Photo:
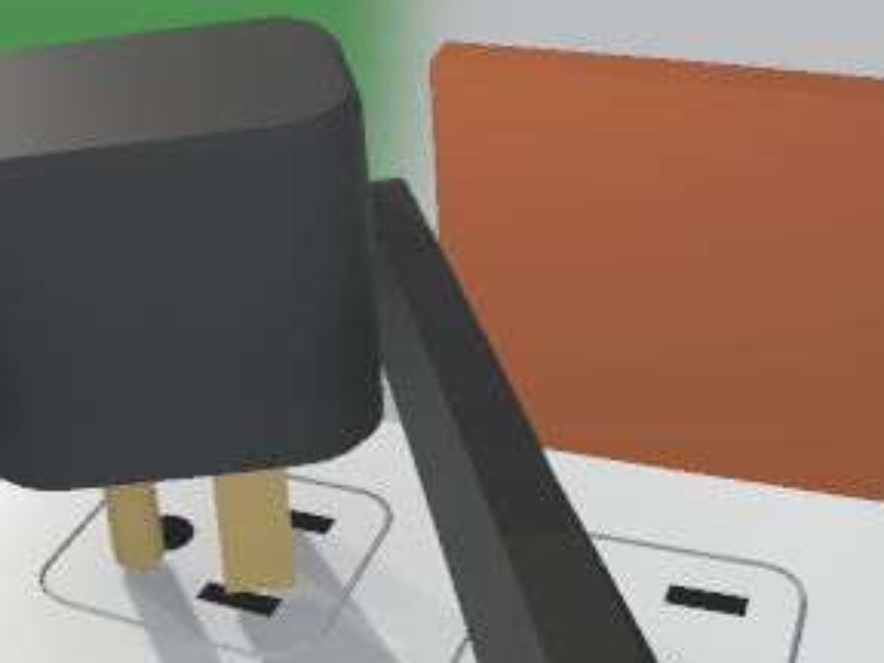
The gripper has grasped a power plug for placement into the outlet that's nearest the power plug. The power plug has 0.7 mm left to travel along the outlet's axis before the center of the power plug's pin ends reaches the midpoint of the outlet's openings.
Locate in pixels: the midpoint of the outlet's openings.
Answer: [218, 546]

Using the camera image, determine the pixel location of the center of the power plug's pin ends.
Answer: [202, 551]

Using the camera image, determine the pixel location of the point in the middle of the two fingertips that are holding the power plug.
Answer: [163, 242]

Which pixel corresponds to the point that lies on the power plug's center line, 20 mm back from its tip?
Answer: [178, 369]

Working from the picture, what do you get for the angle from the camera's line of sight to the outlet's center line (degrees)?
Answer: 52°

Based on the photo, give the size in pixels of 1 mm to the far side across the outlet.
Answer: 6.5

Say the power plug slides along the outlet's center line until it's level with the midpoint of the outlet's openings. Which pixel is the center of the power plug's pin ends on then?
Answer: [202, 557]

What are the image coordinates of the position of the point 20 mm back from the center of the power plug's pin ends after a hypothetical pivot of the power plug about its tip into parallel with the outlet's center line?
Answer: [185, 370]

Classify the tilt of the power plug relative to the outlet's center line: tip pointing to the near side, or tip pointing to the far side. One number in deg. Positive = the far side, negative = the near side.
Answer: -1

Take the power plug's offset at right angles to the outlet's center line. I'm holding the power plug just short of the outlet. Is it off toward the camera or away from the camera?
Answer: It's off toward the camera.

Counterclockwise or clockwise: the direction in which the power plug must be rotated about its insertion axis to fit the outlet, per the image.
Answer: clockwise

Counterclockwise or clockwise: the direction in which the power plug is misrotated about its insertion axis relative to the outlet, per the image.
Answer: counterclockwise

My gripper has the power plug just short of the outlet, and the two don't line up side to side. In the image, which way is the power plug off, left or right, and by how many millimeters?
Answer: Left, 1.6 mm

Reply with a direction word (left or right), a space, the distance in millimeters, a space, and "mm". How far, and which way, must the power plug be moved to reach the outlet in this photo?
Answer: right 1.6 mm
